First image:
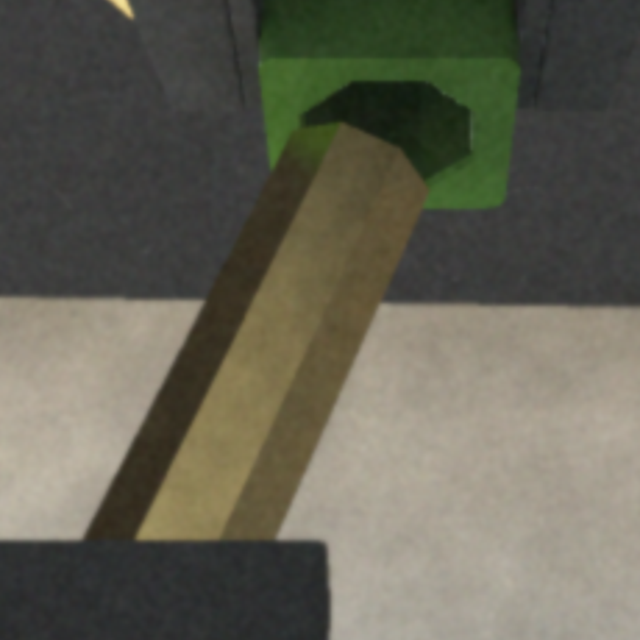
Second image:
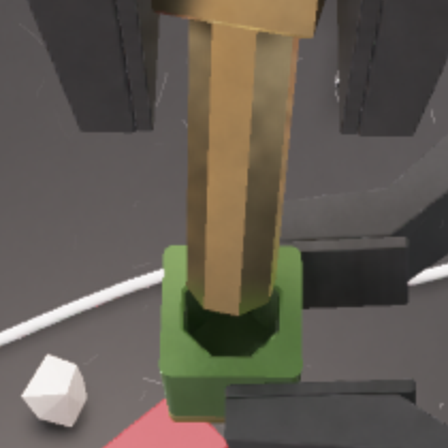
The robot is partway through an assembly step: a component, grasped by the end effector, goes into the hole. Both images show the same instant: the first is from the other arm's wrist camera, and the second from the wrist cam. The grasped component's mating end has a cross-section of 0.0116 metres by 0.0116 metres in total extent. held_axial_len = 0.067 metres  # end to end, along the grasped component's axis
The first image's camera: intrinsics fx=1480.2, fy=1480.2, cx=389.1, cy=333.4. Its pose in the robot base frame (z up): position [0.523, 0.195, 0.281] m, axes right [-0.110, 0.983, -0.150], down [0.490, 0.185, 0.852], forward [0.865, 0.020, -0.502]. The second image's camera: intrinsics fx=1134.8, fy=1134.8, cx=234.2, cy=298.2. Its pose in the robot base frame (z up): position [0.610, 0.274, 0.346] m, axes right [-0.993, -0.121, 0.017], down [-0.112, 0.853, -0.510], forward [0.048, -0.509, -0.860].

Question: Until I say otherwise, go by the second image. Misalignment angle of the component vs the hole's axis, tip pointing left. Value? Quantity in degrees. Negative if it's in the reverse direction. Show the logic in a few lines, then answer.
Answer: Tip at [231, 281]
30 mm back along its center line: [240, 108]
If it were straight, that would be at [230, 178]
The difference has a component of 11.7 px right
At about 8.65 px/mm, that's 11.7 / 8.65 = 1.4 mm
Its rear end leans asin(1.4 / 30) = 3° that way, so its tip points left
Answer: 3
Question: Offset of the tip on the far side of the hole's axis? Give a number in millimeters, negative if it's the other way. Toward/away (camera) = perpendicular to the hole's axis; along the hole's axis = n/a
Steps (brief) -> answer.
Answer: The second image: tip at [231, 281], hole at [231, 309]
The first image: tip at [355, 176], hole at [389, 138]
Let g be the gap along the axis, d the offset away from the second image's camera, and s the offset to the right in the second image
s ≈ 0.0 mm
In the second image it looks 3.9 mm out along the axis: 0.37 g + 0.93 d = 3.9
In the first image it looks 3.0 mm out along the axis: 0.8 g + 0.01 d - 0.6 s = 3.0
Solving: g = 3.7 mm, d = 2.7 mm
Answer: 2.7
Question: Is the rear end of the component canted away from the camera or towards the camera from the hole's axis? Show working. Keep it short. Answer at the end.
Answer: Tip at [231, 281]
30 mm back along its center line: [240, 108]
If it were straight, that would be at [230, 178]
The difference has a component of 78.0 px away from the camera
At about 7.57 px/mm, that's 78.0 / 7.57 = 10.3 mm
Its rear end leans asin(10.3 / 30) = 20° that way, so its tip points towards the camera
Answer: Away
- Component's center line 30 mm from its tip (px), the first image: [200, 501]
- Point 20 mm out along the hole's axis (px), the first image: [389, 357]
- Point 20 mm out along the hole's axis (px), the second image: [230, 250]
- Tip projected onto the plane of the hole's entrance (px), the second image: [231, 292]
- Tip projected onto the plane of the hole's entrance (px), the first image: [356, 139]
